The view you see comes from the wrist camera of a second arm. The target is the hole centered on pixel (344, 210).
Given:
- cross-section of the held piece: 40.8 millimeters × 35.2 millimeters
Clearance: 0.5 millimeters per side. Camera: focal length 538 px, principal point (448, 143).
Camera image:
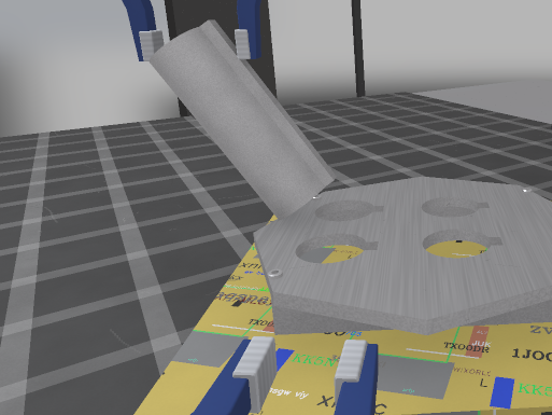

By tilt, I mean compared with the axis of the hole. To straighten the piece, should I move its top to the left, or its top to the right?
Top to the right
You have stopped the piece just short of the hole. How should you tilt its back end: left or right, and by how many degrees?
Right, 33°
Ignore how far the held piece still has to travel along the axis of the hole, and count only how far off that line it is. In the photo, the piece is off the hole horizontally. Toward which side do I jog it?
The right side
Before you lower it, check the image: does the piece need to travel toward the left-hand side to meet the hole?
No
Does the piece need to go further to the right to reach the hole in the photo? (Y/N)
Y
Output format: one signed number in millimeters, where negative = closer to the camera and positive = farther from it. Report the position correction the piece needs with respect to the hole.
7.2
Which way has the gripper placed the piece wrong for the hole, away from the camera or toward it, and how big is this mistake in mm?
Toward the camera, 7.2 mm.
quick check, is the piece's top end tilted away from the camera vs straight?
yes
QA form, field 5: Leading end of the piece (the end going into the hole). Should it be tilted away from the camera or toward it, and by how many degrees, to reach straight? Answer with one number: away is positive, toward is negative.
10°
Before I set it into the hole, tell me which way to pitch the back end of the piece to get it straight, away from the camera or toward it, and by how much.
Toward the camera by 10°
